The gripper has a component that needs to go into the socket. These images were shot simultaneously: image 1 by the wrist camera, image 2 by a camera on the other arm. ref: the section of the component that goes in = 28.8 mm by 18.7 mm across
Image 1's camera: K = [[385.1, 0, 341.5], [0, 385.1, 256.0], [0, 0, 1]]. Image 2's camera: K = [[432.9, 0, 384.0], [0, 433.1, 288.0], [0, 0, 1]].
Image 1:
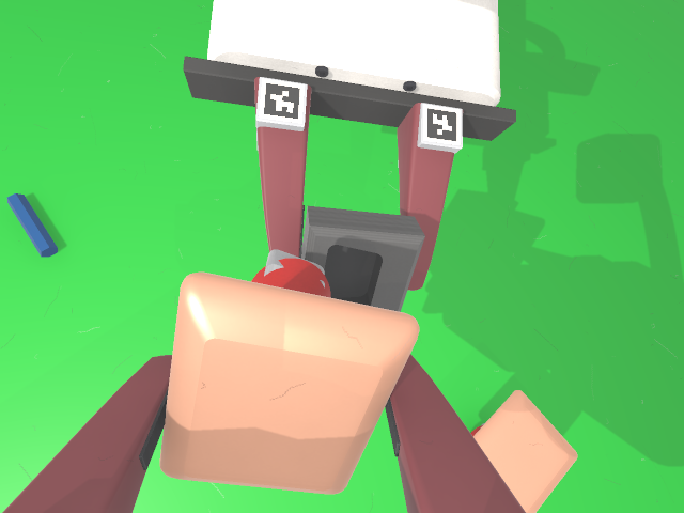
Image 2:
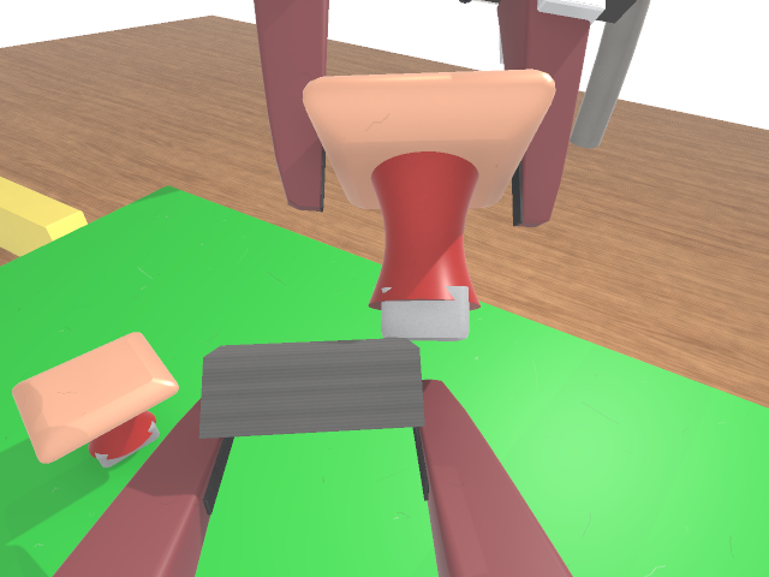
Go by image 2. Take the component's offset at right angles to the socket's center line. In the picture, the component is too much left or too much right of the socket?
Too much right

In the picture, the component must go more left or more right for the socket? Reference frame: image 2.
More left

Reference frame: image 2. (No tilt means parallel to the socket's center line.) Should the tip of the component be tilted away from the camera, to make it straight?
No

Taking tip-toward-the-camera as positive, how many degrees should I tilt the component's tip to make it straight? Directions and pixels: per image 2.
5 degrees

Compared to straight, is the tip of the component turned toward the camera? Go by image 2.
No

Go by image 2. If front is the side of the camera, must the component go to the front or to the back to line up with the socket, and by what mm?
To the front, 4.2 mm.

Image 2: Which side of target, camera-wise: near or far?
Far.

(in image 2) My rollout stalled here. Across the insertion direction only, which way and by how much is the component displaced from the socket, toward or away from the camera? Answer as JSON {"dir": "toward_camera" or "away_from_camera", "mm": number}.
{"dir": "away_from_camera", "mm": 4.2}

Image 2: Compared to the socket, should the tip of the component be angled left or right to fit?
Right.
